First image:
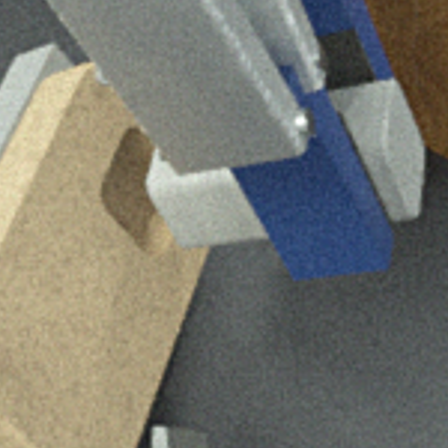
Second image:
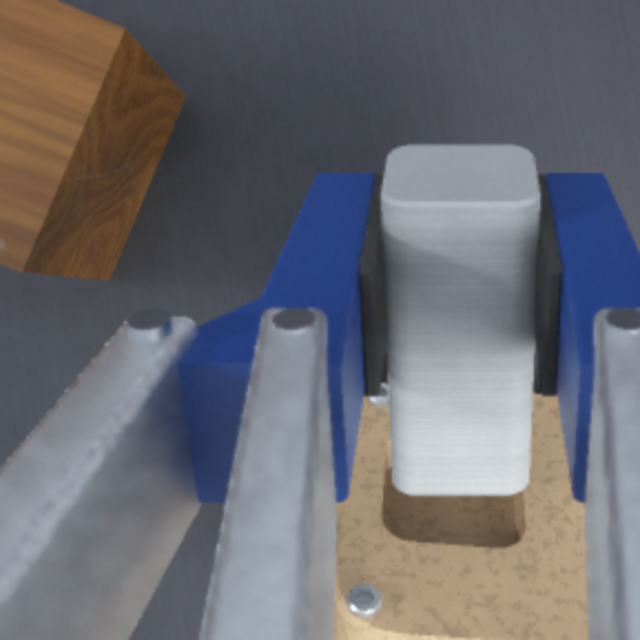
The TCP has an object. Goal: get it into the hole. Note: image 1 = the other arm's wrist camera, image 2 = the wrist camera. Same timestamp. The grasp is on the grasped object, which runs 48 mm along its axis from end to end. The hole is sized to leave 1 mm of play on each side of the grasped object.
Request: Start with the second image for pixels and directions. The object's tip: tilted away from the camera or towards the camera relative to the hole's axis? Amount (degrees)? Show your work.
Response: If it were straight, the object would be seen about 42° from end-on
It's seen about 52° from end-on
Its rear end leans 52 - 42 = 10° away from the camera, so its tip points towards the camera
Final answer: towards, 10°
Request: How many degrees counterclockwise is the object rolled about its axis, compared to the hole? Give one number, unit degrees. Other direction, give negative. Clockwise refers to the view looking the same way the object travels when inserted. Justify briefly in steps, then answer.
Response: Across its tip, its midline runs from (397, 453) to (523, 453)
Matched to the hole, that would run from (397, 454) to (523, 452)
So it's rolled about 1° clockwise
Final answer: -1
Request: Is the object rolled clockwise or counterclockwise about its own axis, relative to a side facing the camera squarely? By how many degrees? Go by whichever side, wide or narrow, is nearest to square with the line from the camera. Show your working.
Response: Across its tip, its midline runs from (397, 453) to (523, 453)
Square to the camera, that would run from (397, 453) to (523, 453)
So it's rolled about 0°
Final answer: 0°
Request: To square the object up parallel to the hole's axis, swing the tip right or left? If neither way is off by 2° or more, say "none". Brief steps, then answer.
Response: Tip at (460, 453)
30 mm back along its center line: (460, 286)
If it were straight, that would be at (488, 311)
The difference has a component of 32.3 px left
At about 7.05 px/mm, that's 32.3 / 7.05 = 4.6 mm
Its rear end leans asin(4.6 / 30) = 9° that way, so its tip points right
Final answer: left
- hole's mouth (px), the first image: (144, 192)
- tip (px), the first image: (174, 186)
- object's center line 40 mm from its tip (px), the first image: (364, 155)
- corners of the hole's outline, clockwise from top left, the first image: (130, 117), (191, 187), (159, 268), (94, 198)
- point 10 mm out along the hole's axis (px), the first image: (182, 184)
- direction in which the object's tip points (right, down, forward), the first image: [-0.85, 0.15, 0.51]
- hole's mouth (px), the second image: (454, 486)
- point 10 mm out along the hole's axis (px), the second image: (462, 444)
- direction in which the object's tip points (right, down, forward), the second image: [0.00, 0.89, 0.46]
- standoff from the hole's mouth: 7.9 mm
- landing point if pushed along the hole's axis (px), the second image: (454, 485)
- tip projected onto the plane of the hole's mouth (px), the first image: (145, 193)
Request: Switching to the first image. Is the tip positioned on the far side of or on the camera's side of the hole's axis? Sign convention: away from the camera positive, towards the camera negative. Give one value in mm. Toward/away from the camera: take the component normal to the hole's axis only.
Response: 0.0
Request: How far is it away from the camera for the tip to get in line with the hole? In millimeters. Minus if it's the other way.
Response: 0.0
